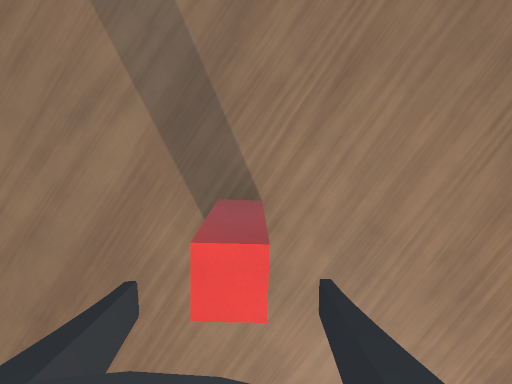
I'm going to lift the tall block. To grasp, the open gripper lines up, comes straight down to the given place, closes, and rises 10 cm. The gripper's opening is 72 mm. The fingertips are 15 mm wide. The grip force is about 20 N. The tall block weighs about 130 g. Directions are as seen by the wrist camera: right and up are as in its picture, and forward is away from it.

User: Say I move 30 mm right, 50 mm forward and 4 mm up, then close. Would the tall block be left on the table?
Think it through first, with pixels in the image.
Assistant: Open fingertips: (225, 260) and (354, 259)
Their height above the table: 76 mm
Way in: a finger hits the tall block at (219, 301).
Answer: Yes
